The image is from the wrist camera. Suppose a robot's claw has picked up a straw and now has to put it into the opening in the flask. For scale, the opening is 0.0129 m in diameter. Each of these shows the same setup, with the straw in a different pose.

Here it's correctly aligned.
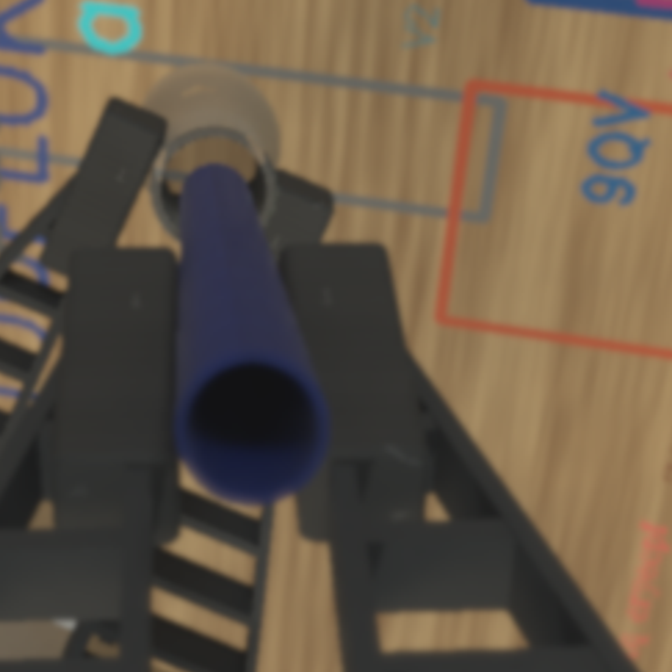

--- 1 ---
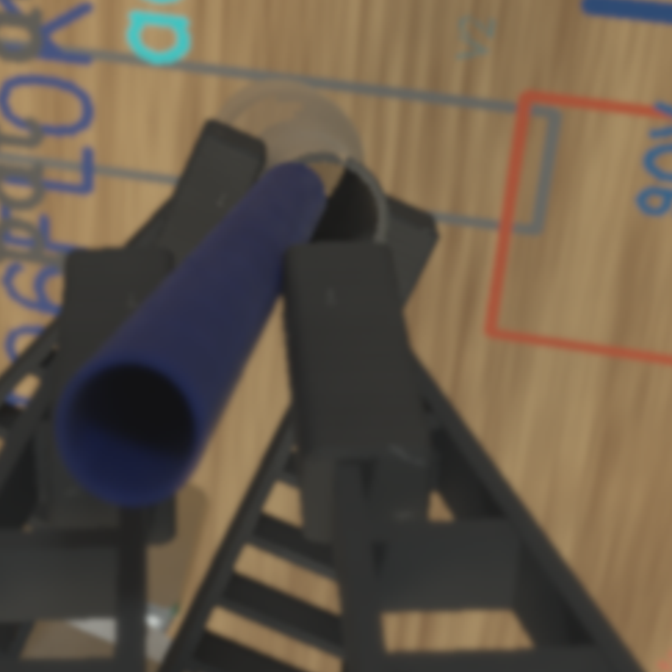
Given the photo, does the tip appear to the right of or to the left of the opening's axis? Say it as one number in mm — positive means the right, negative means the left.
-4

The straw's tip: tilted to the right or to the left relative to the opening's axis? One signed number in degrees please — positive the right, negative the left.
9
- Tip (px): (291, 196)

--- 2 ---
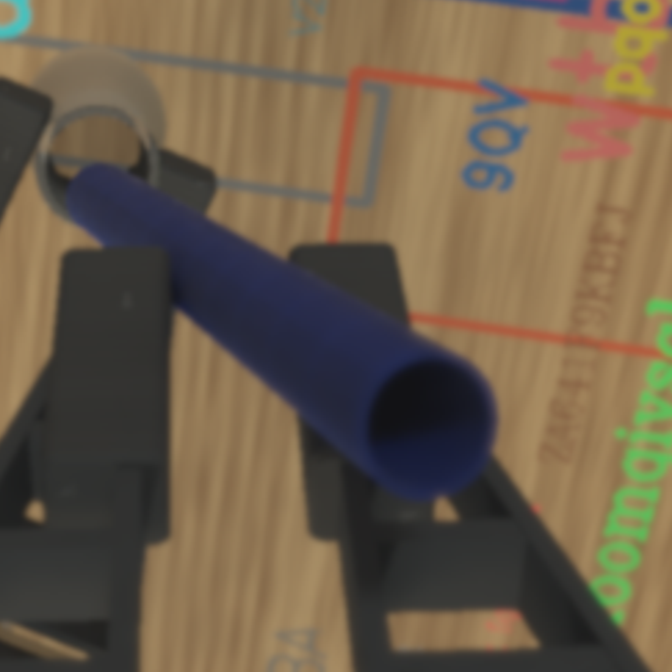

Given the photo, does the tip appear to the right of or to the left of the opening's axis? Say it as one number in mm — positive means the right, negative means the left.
0

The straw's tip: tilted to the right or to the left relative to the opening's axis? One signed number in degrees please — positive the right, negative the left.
-9
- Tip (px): (101, 198)

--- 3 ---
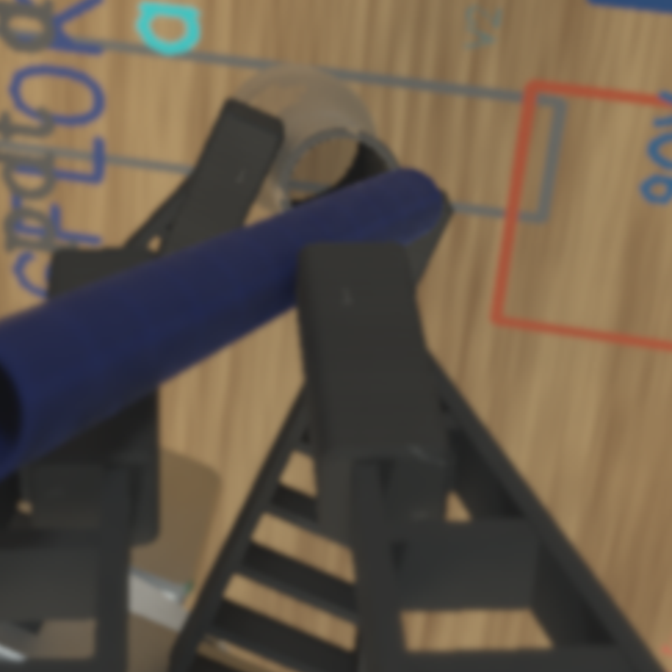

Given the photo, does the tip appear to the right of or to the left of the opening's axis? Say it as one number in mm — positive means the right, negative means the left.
6

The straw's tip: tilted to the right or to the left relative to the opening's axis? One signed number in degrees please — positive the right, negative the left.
22
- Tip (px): (407, 202)

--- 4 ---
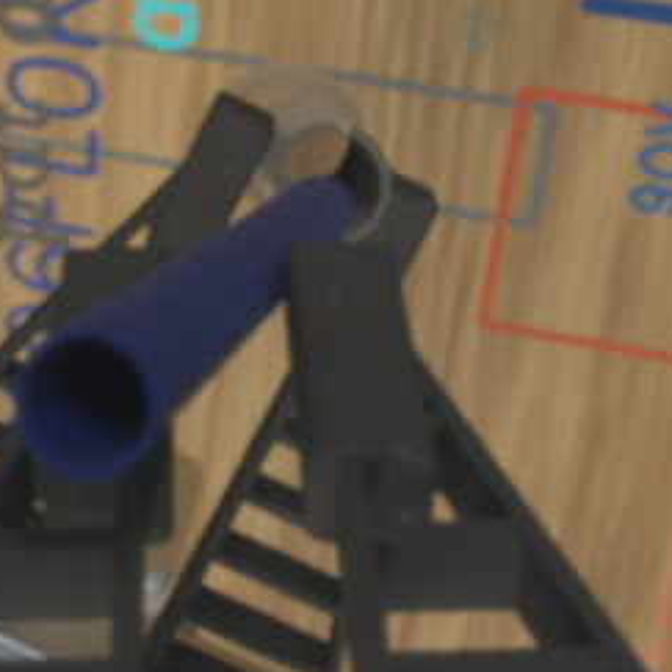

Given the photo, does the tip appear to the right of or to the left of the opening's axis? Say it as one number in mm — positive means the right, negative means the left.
-2

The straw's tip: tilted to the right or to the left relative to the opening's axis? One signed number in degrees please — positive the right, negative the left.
12
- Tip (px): (320, 209)

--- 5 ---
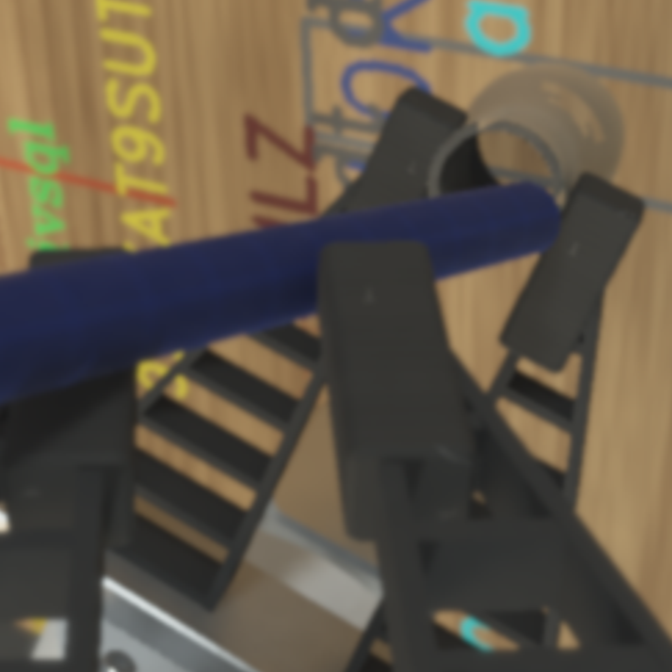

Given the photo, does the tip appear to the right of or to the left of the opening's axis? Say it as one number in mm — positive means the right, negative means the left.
4

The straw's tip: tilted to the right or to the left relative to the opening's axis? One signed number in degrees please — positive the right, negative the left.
18
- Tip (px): (525, 218)
